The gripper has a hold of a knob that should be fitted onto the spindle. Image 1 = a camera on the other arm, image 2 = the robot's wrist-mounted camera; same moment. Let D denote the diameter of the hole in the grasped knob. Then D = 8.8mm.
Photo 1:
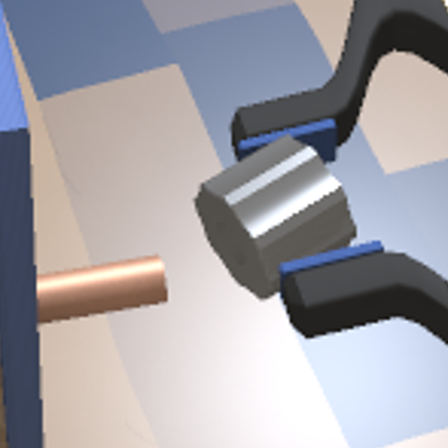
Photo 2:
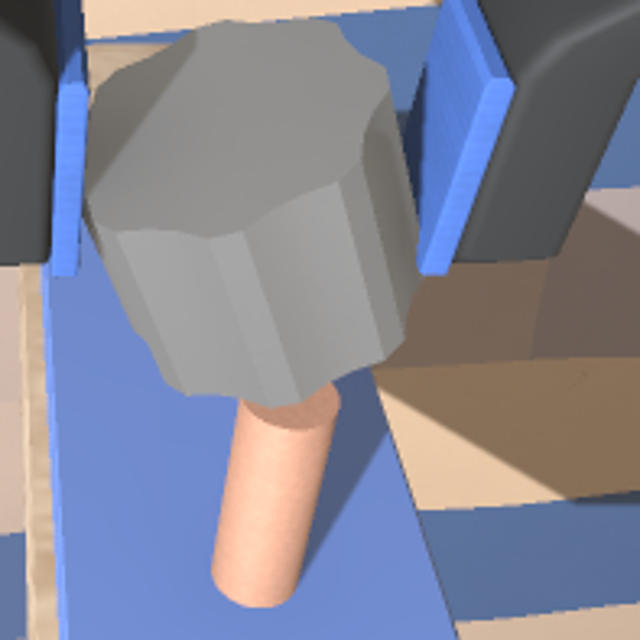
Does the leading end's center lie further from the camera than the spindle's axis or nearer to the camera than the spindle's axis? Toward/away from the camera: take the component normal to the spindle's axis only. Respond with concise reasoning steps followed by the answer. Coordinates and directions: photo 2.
Photo 2: leading end at [274, 294], spindle at [290, 395]
Photo 1: leading end at [231, 243], spindle at [161, 278]
Let g be the gap along the axis, d the offset away from photo 2's camera, and s the offset to the right in photo 2
s ≈ -2.7 mm
In photo 2 it looks 7.7 mm out along the axis: 0.74 g + 0.68 d + 0.01 s = 7.7
In photo 1 it looks 13.0 mm out along the axis: 0.99 g - 0.1 d + 0.12 s = 13.0
Solving: g = 13.2 mm, d = -3.0 mm
So: nearer
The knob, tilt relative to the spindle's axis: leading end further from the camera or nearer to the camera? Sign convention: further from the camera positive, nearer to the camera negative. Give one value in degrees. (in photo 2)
+12
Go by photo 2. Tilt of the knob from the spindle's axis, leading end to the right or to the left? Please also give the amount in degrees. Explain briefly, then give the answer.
Leading end at [274, 294]
10 mm back along its center line: [245, 206]
If it were straight, that would be at [293, 190]
The difference has a component of 43.5 px to the left
At about 13.7 px/mm, that's 43.5 / 13.7 = 3.2 mm
Its rear end leans asin(3.2 / 10) = 19° that way, so its leading end points to the right
So: 19° right
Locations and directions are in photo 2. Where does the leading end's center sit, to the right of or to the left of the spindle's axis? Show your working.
Leading end at [274, 294], spindle at [290, 395]
Gap along the axis ≈ 13.2 mm
Pushed straight on, it lands at [253, 412]
Its miss has a component of 32.4 px to the left
Scale that way ≈ 11.87 px/mm
Offset = 32.4 / 11.87 = 2.7 mm
So: left
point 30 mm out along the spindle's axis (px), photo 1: [327, 250]
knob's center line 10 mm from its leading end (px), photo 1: [277, 215]
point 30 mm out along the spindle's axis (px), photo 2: [349, 97]
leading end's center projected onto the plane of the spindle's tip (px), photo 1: [157, 256]
